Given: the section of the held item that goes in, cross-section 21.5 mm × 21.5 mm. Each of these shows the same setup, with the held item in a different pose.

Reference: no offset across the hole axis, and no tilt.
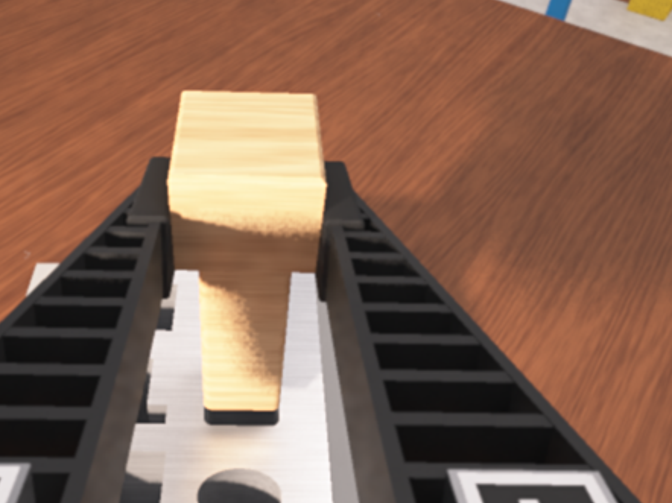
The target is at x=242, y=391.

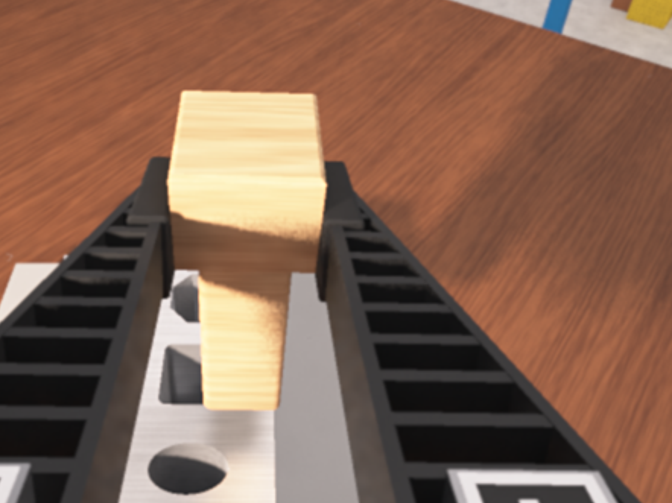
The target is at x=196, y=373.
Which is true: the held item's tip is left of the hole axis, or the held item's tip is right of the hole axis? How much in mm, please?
14.0 mm right
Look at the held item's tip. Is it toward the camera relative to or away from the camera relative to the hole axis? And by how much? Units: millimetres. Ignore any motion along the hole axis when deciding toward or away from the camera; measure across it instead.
12.0 mm toward
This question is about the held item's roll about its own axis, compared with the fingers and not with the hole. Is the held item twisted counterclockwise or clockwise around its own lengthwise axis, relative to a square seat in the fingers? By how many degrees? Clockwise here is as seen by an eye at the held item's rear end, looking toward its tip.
0°
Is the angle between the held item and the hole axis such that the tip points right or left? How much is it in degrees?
1° left
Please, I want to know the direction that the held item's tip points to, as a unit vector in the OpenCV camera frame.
[-0.03, 0.77, 0.64]

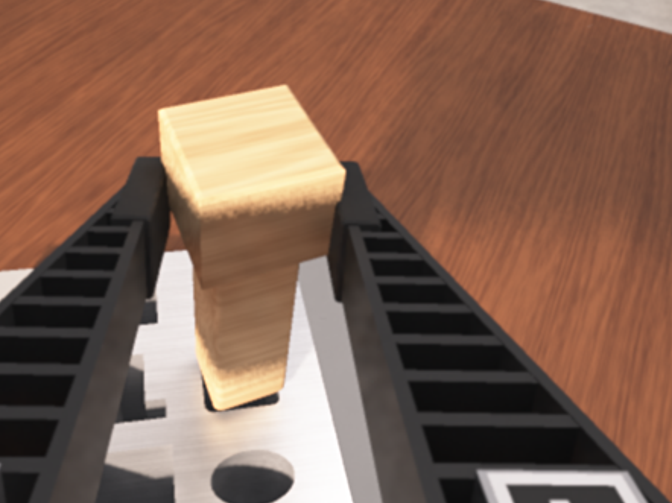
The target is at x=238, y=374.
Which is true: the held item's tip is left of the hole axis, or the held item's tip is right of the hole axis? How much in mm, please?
0.2 mm right
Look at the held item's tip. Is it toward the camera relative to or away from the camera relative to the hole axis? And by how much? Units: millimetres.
0.0 mm
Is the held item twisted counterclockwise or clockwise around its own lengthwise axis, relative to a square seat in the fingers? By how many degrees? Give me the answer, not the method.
21° counterclockwise
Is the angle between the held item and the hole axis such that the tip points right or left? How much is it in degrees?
0°
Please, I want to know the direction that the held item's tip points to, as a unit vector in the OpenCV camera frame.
[-0.04, 0.74, 0.67]

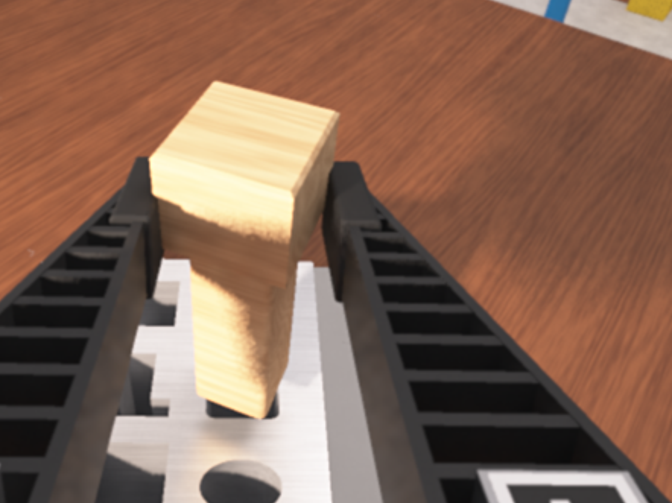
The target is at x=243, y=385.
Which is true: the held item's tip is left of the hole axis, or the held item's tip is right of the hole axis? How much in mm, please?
0.0 mm
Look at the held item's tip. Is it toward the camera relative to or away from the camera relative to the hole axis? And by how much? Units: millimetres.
4.2 mm toward
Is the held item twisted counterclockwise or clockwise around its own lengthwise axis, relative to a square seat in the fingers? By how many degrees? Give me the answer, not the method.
22° clockwise
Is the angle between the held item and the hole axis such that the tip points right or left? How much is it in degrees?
0°
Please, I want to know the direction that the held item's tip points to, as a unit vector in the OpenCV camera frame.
[-0.03, 0.77, 0.64]

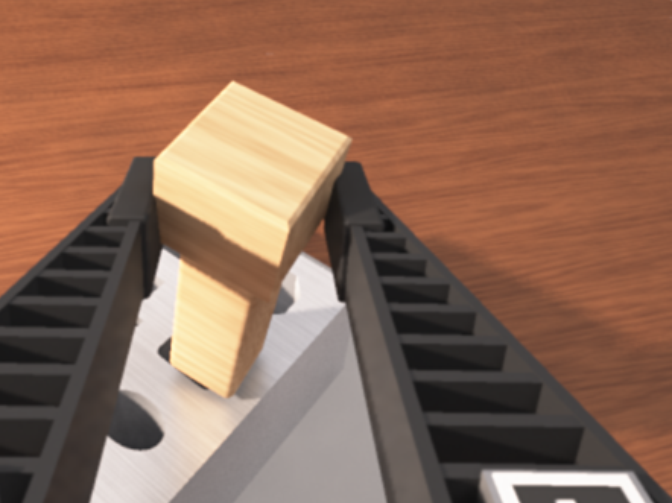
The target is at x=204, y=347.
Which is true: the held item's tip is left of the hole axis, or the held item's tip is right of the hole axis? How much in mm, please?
3.9 mm right
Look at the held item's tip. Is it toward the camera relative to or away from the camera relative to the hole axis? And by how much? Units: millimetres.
5.2 mm toward
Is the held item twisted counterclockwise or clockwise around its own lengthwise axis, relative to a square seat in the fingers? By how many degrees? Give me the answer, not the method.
29° clockwise
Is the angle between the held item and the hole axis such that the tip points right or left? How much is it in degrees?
6° left
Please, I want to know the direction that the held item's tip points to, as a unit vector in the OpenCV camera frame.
[-0.14, 0.68, 0.72]

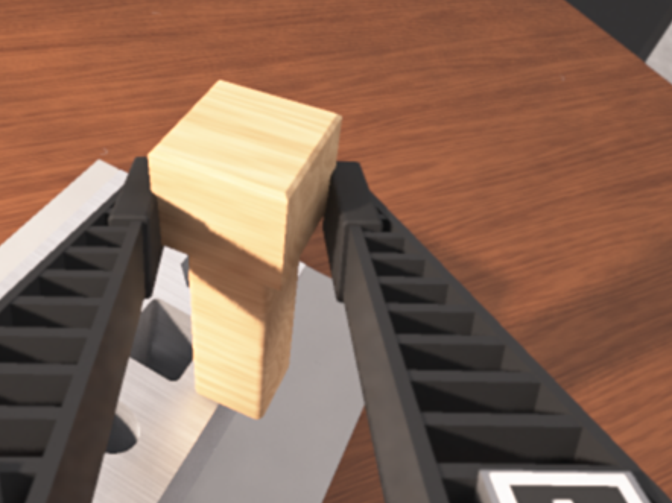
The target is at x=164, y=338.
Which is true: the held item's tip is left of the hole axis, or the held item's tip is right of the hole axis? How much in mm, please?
25.0 mm right
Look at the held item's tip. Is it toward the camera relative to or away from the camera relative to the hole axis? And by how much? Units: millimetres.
8.3 mm toward
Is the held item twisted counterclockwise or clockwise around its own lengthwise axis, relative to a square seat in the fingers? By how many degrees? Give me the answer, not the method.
25° clockwise
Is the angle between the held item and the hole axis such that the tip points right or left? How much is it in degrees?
8° right
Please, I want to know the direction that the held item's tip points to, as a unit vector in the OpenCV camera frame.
[-0.03, 0.77, 0.64]

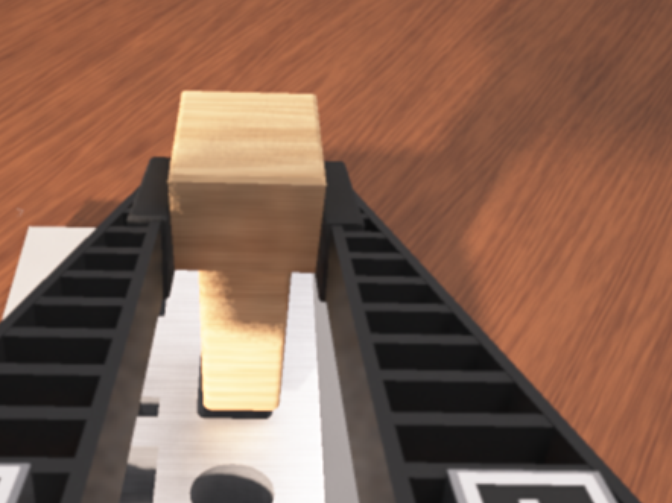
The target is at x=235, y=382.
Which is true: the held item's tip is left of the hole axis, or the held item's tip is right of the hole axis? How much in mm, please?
2.0 mm right
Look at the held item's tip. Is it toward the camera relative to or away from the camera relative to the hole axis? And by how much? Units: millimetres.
0.1 mm toward
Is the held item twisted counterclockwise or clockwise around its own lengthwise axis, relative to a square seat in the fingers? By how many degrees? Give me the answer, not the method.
0°
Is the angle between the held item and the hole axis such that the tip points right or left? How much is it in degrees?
0°
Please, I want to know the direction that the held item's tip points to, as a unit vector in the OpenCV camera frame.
[-0.03, 0.77, 0.64]

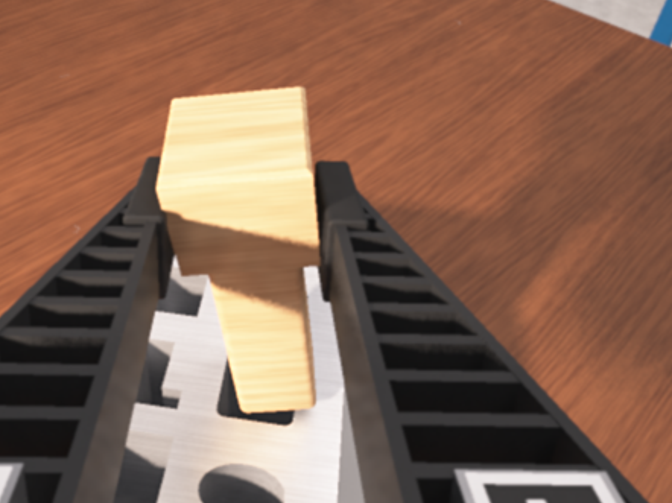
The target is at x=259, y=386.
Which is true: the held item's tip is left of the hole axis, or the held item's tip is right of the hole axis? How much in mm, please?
5.2 mm right
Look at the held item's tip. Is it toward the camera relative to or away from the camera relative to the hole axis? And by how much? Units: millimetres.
1.9 mm away
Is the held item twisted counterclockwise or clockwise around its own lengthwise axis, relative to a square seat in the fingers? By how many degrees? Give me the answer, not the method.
0°
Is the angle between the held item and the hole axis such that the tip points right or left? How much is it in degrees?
8° right
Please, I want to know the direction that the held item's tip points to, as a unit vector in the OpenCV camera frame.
[0.11, 0.77, 0.63]
